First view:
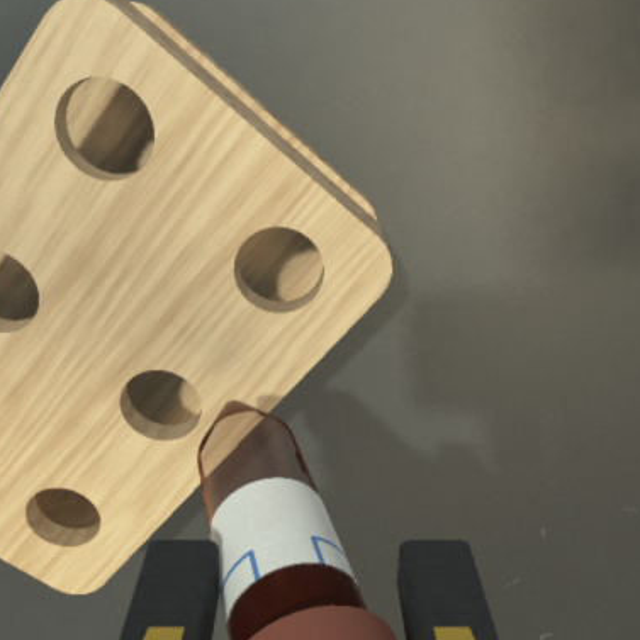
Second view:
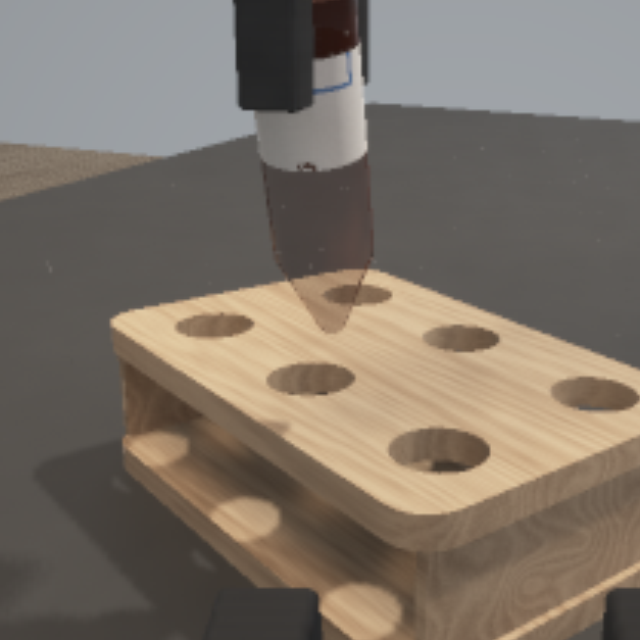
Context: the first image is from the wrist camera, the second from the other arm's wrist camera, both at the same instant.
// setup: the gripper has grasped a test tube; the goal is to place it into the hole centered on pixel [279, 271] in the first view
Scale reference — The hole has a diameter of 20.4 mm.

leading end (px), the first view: [233, 409]
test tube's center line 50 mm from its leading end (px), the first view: [283, 575]
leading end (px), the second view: [332, 327]
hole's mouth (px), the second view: [439, 449]
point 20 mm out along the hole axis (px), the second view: [441, 355]
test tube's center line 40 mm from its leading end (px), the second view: [313, 142]
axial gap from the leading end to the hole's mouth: 21 mm
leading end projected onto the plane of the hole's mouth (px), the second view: [333, 419]
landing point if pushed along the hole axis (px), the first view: [242, 366]
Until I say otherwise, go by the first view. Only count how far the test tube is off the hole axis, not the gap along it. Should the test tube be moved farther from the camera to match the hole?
No
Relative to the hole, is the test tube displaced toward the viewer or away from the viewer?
Away from the viewer
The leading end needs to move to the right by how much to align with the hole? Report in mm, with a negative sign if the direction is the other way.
+5
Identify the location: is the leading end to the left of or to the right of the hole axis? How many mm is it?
left, 5 mm
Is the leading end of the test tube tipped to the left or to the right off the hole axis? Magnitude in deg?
left, 14°
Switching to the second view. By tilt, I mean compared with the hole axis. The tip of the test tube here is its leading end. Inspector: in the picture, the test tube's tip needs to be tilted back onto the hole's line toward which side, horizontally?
Left
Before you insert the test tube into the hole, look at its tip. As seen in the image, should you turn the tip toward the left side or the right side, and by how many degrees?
The left side, 3 degrees
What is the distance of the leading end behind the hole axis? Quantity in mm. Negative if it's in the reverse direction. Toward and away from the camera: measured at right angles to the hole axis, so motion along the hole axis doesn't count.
+14
